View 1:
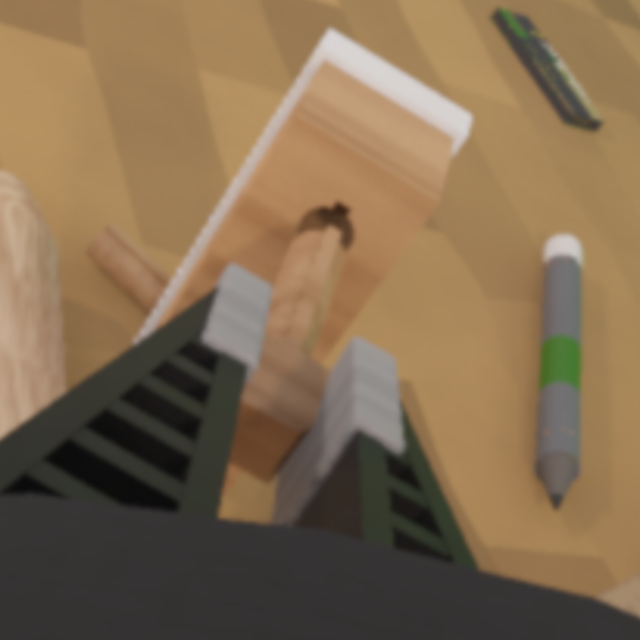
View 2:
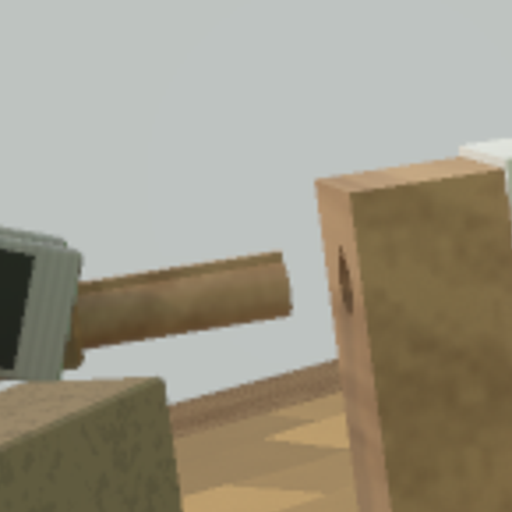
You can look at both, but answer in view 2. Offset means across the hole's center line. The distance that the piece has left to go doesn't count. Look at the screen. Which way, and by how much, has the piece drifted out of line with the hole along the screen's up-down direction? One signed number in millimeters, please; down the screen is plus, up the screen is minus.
-1 mm
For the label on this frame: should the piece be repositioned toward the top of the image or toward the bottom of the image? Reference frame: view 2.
Bottom
